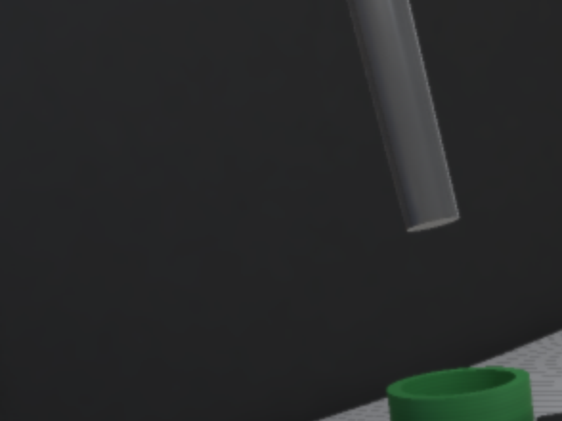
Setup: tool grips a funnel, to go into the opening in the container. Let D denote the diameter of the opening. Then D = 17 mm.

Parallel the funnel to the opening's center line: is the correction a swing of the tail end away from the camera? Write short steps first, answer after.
If it were straight, the funnel would be seen about 88° from end-on
It's seen about 97° from end-on
Its tail end leans 97 - 88 = 9° away from the camera, so its leading end points towards the camera
=> no
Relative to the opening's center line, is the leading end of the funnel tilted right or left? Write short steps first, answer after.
Leading end at [433, 224]
30 mm back along its center line: [388, 42]
If it were straight, that would be at [412, 30]
The difference has a component of 25.5 px left
At about 6.35 px/mm, that's 25.5 / 6.35 = 4.0 mm
Its tail end leans asin(4.0 / 30) = 8° that way, so its leading end points right
=> right
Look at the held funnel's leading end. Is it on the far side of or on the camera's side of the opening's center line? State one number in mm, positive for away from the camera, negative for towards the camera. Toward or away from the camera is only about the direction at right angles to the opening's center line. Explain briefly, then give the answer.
Leading end at [433, 224], opening at [458, 382]
Gap along the axis ≈ 23.8 mm
Pushed straight in, it lands at [450, 376]
Its miss has a component of 6.3 px away from the camera
Scale that way ≈ 1.31 px/mm
Offset = 6.3 / 1.31 = 4.8 mm
=> 4.8
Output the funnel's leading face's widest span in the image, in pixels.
54
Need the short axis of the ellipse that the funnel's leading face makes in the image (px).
6
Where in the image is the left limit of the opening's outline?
[400, 388]
